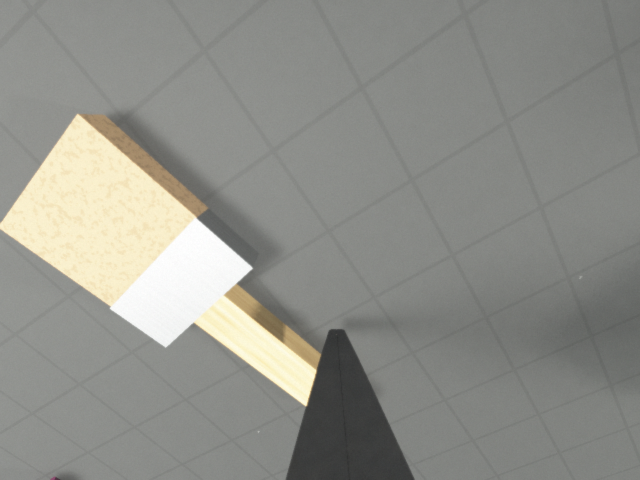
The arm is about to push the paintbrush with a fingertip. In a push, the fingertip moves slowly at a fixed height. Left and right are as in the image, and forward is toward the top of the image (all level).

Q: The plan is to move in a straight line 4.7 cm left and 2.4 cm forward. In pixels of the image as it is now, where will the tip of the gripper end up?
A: (218, 285)

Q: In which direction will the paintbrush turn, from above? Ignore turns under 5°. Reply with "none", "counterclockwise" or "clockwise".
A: none
